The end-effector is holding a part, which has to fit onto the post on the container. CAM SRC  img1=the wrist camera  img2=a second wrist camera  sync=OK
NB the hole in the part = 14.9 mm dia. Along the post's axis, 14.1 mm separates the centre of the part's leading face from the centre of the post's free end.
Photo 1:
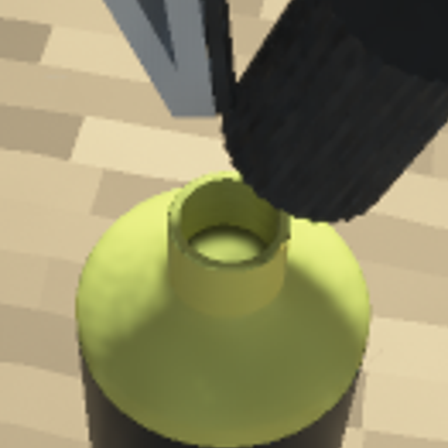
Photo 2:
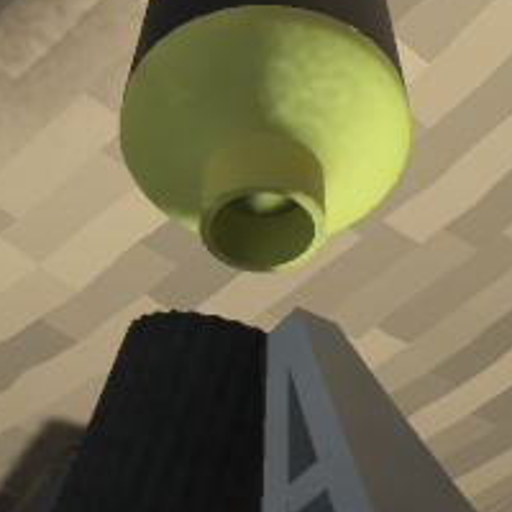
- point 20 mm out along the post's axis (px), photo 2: (258,362)
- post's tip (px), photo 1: (229,219)
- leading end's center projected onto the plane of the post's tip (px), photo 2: (224,267)
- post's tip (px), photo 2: (262,231)
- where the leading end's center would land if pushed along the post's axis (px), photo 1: (294,223)
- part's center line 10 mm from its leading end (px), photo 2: (190,437)
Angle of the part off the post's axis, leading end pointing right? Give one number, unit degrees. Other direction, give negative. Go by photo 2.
12
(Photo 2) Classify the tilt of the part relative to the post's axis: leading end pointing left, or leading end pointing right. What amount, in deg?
12 degrees right
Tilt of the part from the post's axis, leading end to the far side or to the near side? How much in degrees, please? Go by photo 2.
15 degrees to the near side
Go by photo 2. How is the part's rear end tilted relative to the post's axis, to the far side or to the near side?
far side
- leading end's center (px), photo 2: (217,356)
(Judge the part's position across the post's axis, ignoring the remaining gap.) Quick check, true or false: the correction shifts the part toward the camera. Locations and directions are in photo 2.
True
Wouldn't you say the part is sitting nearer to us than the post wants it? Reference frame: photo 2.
No
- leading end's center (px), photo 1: (305,145)
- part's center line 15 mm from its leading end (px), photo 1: (369,59)
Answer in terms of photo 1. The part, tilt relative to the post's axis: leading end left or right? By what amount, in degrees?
19 degrees left
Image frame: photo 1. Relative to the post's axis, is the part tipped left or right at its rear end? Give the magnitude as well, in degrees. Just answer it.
19 degrees right
